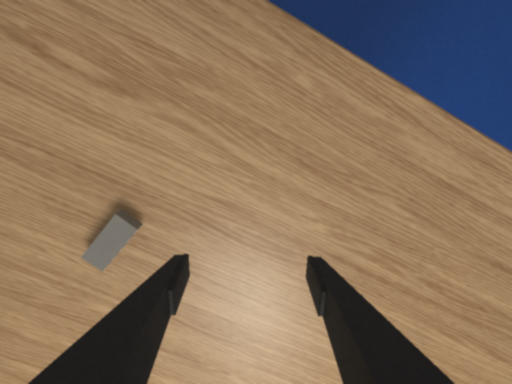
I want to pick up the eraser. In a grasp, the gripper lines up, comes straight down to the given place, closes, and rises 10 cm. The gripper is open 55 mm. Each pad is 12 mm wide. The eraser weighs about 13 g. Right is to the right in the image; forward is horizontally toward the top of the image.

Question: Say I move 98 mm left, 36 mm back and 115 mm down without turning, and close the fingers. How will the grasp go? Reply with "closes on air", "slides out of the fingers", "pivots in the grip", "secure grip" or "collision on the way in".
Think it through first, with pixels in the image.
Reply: Open fingertips: (112, 230) and (172, 231)
Their height above the table: 6 mm
Way in: a finger hits the eraser at (109, 238).
Answer: collision on the way in

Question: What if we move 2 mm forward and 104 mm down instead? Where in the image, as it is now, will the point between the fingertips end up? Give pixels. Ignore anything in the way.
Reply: (249, 194)

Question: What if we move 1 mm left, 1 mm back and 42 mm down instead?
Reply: (246, 228)

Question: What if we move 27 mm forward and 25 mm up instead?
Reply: (246, 237)

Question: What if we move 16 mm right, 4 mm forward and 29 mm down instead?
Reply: (276, 230)
